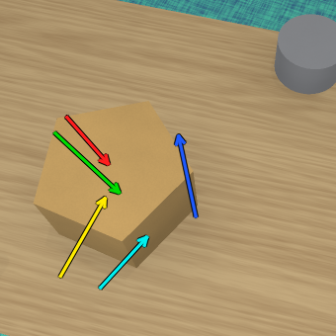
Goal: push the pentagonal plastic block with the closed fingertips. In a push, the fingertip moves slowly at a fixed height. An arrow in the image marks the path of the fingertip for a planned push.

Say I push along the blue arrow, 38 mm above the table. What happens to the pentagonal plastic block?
It slides, and turns counterclockwise by about 35° (seen from above).
